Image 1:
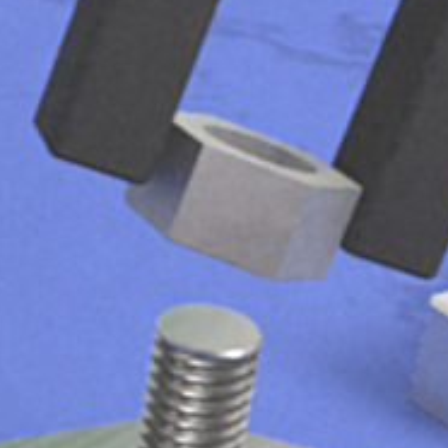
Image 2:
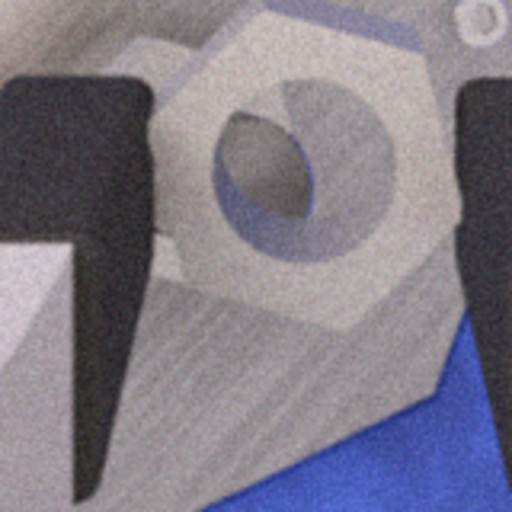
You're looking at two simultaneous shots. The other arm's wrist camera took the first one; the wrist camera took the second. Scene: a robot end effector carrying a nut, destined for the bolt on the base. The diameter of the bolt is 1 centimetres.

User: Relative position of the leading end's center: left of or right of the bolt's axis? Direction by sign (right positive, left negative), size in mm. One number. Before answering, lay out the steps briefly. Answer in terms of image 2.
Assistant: Leading end at [304, 132], bolt at [243, 192]
Gap along the axis ≈ 10.8 mm
Pushed straight on, it lands at [262, 119]
Its miss has a component of 19.0 px right
Scale that way ≈ 15.06 px/mm
Offset = 19.0 / 15.06 = 1.3 mm
Answer: +1.3
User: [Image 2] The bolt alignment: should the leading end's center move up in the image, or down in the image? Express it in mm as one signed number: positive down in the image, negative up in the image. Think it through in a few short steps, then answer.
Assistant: Leading end at [304, 132], bolt at [243, 192]
Gap along the axis ≈ 10.8 mm
Pushed straight on, it lands at [262, 119]
Its miss has a component of 72.6 px up in the image
Scale that way ≈ 15.93 px/mm
Offset = 72.6 / 15.93 = 4.6 mm
Answer: +4.6
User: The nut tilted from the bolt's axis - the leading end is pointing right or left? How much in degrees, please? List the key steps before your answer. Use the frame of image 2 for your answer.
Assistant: Leading end at [304, 132]
10 mm back along its center line: [304, 178]
If it were straight, that would be at [350, 148]
The difference has a component of 43.9 px left
At about 17.51 px/mm, that's 43.9 / 17.51 = 2.5 mm
Its rear end leans asin(2.5 / 10) = 14° that way, so its leading end points right
Answer: right, 14°
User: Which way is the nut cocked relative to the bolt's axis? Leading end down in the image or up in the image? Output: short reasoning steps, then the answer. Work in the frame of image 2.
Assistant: Leading end at [304, 132]
10 mm back along its center line: [304, 178]
If it were straight, that would be at [350, 148]
The difference has a component of 30.0 px down in the image
At about 18.7 px/mm, that's 30.0 / 18.7 = 1.6 mm
Its rear end leans asin(1.6 / 10) = 9° that way, so its leading end points up in the image
Answer: up
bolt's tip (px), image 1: [209, 327]
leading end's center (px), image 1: [222, 241]
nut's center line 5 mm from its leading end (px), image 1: [244, 187]
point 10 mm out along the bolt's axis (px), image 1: [227, 227]
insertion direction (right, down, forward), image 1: [-0.12, 0.89, 0.44]
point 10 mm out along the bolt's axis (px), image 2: [281, 210]
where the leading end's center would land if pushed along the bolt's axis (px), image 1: [203, 351]
